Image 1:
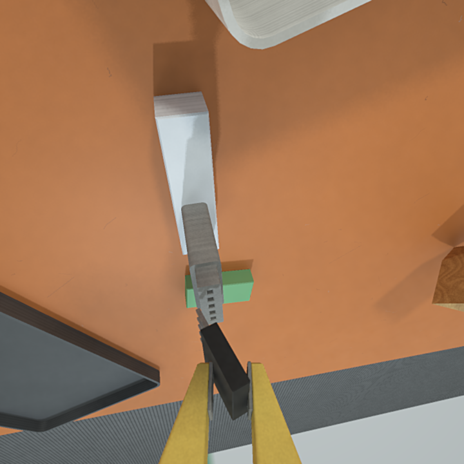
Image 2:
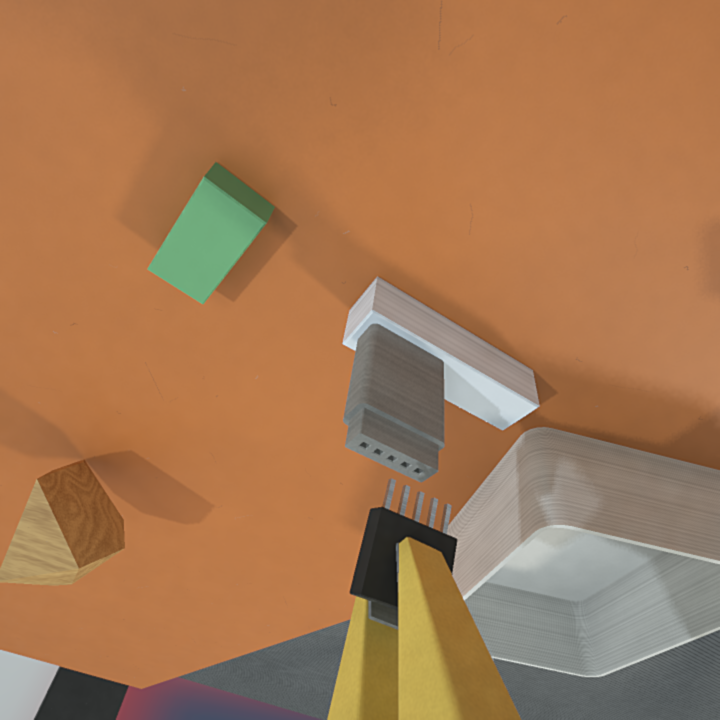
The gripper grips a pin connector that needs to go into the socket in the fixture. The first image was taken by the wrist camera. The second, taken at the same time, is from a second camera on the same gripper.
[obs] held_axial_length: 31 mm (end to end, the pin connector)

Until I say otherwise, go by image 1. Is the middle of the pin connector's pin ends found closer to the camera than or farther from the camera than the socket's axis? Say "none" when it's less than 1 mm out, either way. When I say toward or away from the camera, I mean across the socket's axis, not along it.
closer

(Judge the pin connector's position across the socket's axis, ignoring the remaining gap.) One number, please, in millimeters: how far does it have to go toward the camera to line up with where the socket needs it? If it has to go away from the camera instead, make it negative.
-7.1 mm

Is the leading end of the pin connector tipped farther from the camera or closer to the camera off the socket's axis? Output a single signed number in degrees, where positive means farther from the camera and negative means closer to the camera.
1

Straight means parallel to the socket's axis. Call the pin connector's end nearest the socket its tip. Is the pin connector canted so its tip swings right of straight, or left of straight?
Left

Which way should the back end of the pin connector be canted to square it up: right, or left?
It should be canted left.
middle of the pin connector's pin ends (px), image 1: [199, 324]
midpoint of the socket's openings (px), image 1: [211, 306]
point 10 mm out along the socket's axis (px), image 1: [215, 327]
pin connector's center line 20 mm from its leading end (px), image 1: [224, 371]
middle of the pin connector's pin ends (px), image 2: [420, 492]
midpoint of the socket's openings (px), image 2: [392, 458]
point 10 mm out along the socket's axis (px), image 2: [389, 487]
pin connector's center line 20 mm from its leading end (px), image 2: [406, 564]
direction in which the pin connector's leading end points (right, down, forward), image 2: [0.25, -0.84, 0.49]
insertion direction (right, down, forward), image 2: [0.12, -0.69, 0.71]
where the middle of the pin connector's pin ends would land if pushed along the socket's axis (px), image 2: [421, 459]
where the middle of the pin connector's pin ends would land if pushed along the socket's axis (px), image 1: [196, 299]

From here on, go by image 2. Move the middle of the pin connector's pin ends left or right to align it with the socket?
left

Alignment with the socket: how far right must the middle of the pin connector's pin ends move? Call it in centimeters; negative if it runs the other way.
-0.91
